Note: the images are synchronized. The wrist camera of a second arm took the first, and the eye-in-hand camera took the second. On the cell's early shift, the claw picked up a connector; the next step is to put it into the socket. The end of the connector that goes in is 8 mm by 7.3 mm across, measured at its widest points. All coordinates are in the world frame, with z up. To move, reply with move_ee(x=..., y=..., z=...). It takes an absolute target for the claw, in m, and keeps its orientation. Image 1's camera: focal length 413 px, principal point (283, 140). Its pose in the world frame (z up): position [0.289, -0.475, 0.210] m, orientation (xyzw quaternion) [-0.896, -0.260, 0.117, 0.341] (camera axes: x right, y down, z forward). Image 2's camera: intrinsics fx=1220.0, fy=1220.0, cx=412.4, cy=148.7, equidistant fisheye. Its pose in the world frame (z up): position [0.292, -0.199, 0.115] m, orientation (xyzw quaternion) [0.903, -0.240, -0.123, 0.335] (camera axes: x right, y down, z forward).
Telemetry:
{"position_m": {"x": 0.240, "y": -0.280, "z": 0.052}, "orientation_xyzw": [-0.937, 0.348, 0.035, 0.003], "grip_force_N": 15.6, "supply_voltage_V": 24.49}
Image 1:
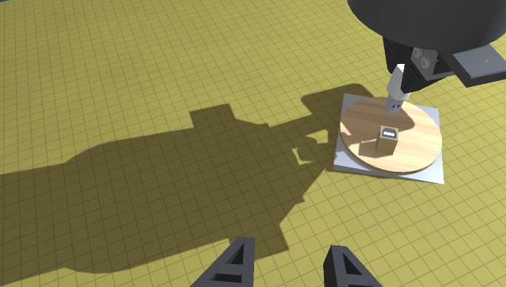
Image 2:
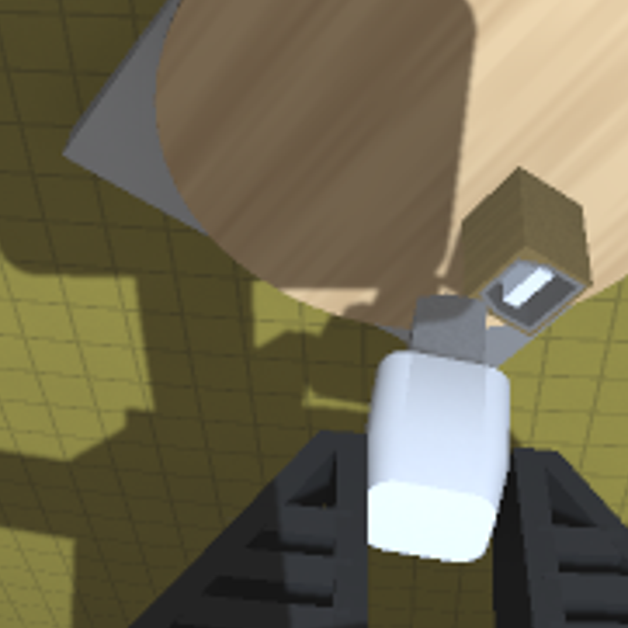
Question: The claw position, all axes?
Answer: {"x": 0.240, "y": -0.280, "z": 0.052}
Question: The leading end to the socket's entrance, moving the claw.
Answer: move_ee(x=0.245, y=-0.289, z=0.042)
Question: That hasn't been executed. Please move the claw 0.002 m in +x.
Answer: move_ee(x=0.242, y=-0.280, z=0.052)
